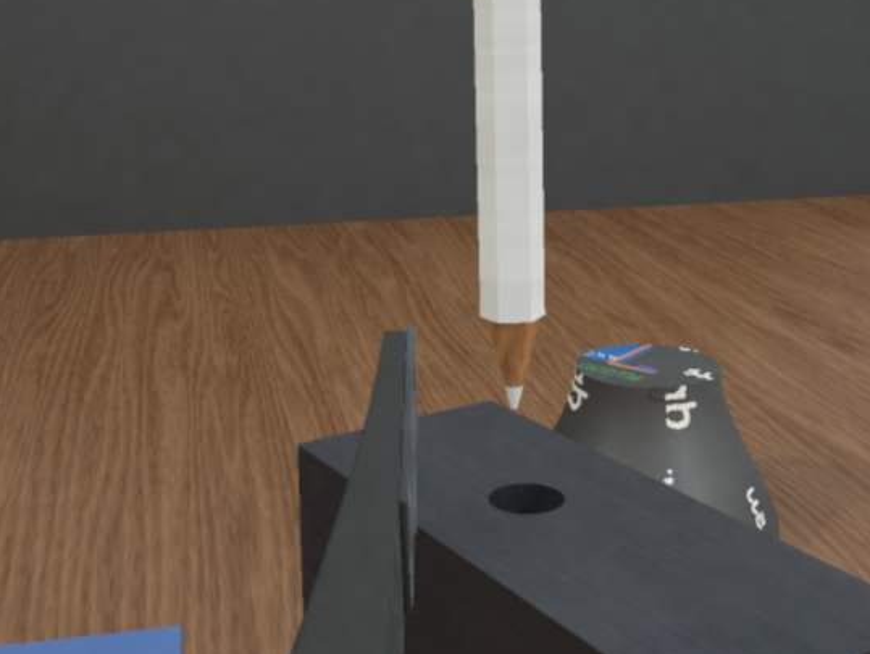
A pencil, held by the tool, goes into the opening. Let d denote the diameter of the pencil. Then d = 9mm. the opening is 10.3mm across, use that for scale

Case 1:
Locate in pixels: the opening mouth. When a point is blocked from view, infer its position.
[526, 498]

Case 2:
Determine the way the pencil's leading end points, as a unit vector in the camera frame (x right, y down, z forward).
[0.02, 0.99, 0.14]

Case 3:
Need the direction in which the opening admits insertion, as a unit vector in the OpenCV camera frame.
[0.01, 0.99, 0.16]

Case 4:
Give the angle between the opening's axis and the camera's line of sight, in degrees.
67

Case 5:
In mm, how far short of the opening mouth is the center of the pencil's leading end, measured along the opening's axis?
8.1 mm

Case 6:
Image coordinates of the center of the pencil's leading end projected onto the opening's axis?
[526, 440]

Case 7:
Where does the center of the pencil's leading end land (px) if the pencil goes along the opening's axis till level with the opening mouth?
[514, 462]

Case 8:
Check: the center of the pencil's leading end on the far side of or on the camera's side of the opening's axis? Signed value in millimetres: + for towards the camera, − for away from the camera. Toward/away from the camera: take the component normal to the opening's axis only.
-12.7

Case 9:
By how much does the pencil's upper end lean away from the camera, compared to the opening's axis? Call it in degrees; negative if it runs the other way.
1

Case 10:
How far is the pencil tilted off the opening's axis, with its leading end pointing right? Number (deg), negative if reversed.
1
